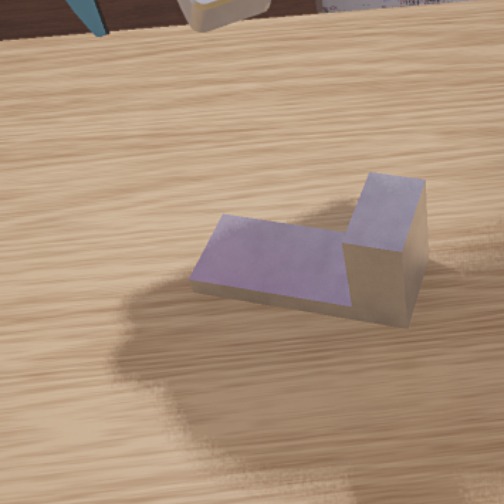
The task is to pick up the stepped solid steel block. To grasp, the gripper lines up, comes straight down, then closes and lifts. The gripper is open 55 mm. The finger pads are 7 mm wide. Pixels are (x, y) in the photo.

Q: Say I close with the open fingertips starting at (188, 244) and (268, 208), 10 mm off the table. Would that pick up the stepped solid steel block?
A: No.
